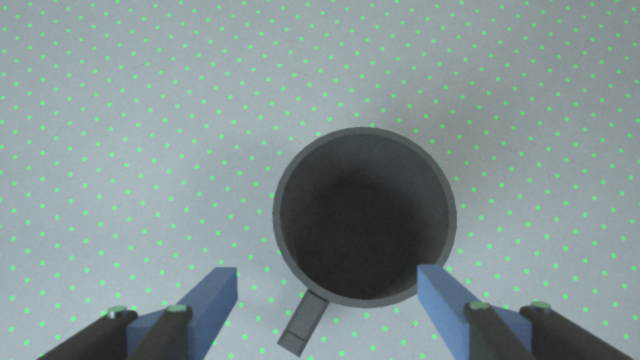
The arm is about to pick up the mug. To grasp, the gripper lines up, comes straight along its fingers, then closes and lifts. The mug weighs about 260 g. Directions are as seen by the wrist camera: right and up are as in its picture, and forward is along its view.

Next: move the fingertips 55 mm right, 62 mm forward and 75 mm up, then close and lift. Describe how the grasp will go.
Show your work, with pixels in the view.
Open fingertips: [369, 105] and [499, 103]
Their height above the table: 95 mm
Way in: clear.
Between the pads: nothing. They close 5 mm to the side of it.
Answer: The fingers miss it, and close on air.

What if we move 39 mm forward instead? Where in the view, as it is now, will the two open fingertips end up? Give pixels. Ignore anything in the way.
[253, 263] and [398, 261]

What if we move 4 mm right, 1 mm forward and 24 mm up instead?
[250, 216] and [428, 214]

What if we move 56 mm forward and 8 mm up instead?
[258, 240] and [392, 239]

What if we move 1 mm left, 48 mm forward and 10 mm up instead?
[254, 238] and [392, 236]
